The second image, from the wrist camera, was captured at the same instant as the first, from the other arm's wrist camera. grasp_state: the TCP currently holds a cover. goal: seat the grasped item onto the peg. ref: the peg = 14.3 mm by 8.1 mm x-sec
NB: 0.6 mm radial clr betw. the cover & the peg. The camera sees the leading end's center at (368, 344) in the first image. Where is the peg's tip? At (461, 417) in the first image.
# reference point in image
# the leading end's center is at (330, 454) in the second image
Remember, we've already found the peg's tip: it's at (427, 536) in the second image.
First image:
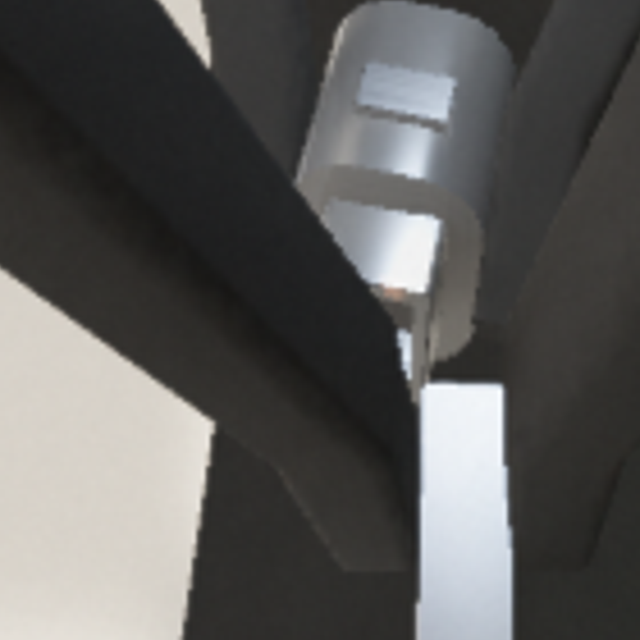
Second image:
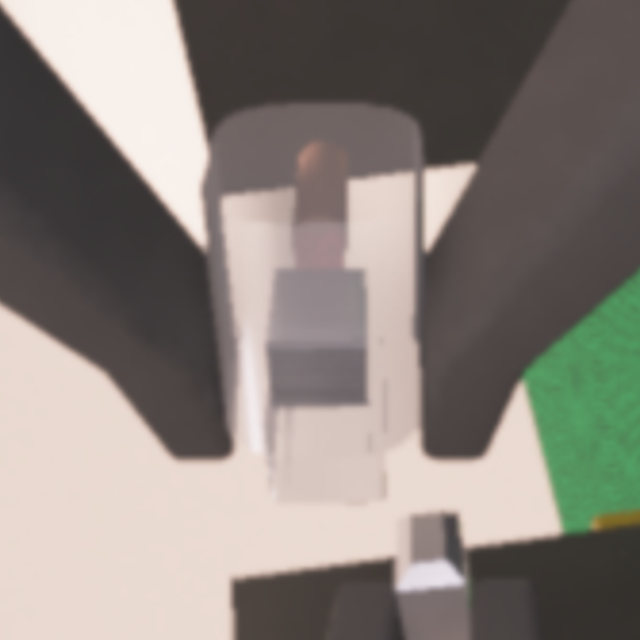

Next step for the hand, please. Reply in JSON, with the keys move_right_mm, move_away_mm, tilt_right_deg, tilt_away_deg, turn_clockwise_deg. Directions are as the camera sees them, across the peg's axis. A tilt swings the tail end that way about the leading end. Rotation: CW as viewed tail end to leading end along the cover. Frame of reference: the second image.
{"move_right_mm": 9.6, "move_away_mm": -3.9, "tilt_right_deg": -8, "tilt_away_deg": 5, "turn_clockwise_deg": 1}
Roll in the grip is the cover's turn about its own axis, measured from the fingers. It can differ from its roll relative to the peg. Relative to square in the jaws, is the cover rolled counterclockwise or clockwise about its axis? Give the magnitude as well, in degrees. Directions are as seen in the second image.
1° counterclockwise
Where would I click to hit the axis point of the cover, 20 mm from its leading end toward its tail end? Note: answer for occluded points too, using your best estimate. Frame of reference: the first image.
(400, 208)
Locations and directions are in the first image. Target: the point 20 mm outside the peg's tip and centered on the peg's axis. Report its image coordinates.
(462, 276)
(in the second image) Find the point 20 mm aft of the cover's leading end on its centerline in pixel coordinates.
(322, 302)
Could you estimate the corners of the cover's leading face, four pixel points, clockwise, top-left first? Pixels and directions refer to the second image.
(279, 409), (383, 407), (386, 504), (270, 506)
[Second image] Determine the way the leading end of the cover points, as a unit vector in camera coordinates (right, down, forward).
[0.00, 0.77, 0.64]
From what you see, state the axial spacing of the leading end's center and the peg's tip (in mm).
11.7
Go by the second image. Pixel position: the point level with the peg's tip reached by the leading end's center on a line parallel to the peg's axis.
(347, 533)
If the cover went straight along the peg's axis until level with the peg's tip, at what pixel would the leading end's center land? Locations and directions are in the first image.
(364, 429)
